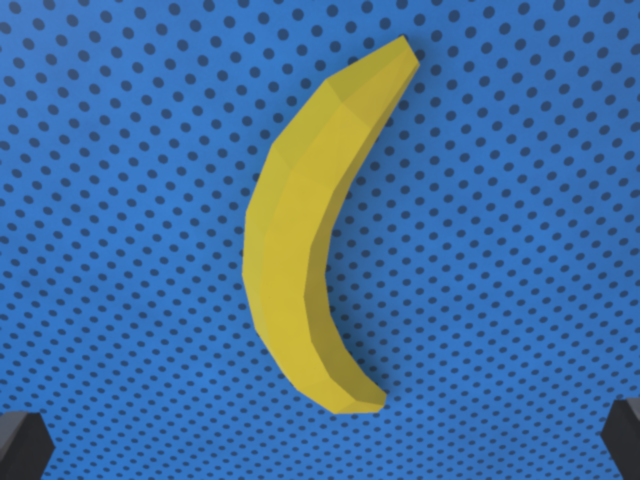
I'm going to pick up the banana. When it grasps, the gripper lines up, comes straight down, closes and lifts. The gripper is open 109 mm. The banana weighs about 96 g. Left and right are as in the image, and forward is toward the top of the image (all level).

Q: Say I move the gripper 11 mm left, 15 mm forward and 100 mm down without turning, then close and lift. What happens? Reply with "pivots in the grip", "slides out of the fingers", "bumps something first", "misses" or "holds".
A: slides out of the fingers

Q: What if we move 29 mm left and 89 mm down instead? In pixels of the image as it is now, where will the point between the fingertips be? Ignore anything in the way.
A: [235, 205]

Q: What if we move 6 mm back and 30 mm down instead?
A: [324, 340]

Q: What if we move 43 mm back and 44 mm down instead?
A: [322, 398]

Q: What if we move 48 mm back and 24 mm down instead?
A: [324, 465]
